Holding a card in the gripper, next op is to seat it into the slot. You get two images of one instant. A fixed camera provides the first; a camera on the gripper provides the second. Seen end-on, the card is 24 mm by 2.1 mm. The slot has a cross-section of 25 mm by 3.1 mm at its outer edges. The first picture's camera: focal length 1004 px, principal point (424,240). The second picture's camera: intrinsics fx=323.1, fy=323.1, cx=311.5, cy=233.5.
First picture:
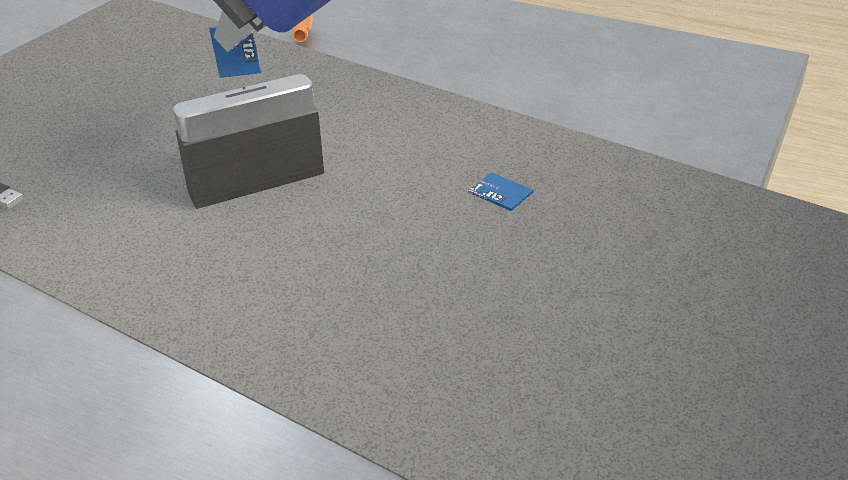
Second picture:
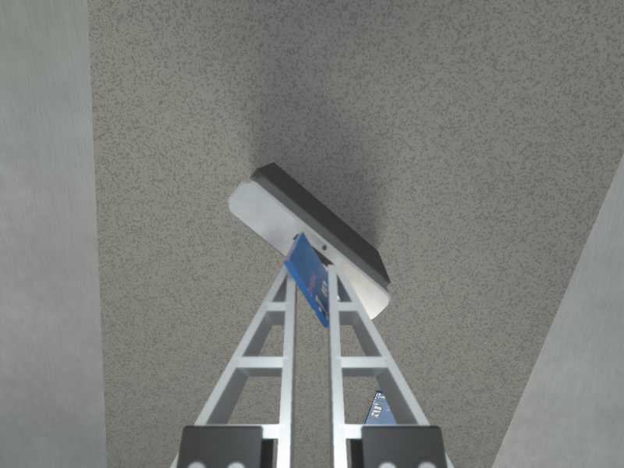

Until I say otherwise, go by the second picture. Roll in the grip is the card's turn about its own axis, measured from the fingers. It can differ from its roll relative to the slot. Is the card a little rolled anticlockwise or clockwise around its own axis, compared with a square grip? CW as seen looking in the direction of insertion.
anticlockwise
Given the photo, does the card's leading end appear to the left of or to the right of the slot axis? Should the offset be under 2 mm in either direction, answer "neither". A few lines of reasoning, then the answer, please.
Leading end at (316,258), slot at (317,255)
Gap along the axis ≈ 10.7 mm
Pushed straight in, it lands at (317,249)
Its miss has a component of 0.7 px to the left
Scale that way ≈ 2.38 px/mm
Offset = 0.7 / 2.38 = 0.3 mm
Answer: neither
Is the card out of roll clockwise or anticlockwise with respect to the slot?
clockwise
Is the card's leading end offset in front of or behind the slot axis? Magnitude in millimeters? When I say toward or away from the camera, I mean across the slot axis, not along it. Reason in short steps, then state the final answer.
The second picture: leading end at (316,258), slot at (317,255)
The first picture: leading end at (240,75), slot at (246,91)
Let g be the gap along the axis, d the offset away from the second picture's camera, and s the offset to the right in the second picture
s ≈ -0.3 mm
In the second picture it looks 1.5 mm out along the axis: 0.35 g + 0.94 d = 1.5
In the first picture it looks 10.0 mm out along the axis: 0.87 g - 0.33 d + 0.36 s = 10.0
Solving: g = 10.7 mm, d = -2.4 mm
Answer: 2.4 mm in front
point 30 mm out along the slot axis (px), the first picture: (239,45)
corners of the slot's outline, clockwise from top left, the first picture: (224,95), (265,85), (267,88), (226,98)
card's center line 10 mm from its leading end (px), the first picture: (237,59)
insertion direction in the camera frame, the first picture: [0.02, 0.78, 0.62]
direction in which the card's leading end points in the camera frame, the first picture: [0.06, 0.77, 0.64]
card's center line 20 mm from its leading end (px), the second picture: (311,278)
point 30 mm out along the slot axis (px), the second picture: (313,286)
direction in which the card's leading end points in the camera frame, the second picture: [0.10, -0.25, 0.96]
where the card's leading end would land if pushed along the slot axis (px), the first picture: (242,91)
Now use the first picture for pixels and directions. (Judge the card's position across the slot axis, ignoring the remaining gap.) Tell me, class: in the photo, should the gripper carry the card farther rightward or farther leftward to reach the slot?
It should carry it farther rightward.
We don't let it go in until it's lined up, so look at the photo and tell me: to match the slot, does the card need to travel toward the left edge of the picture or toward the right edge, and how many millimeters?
Toward the right edge, 1.9 mm
